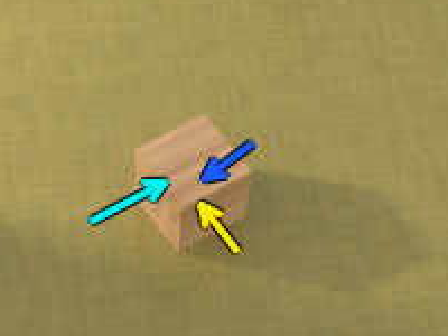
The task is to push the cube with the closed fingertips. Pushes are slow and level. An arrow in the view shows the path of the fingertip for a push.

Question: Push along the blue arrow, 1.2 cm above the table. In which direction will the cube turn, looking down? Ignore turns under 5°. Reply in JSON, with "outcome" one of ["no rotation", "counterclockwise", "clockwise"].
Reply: {"outcome": "no rotation"}
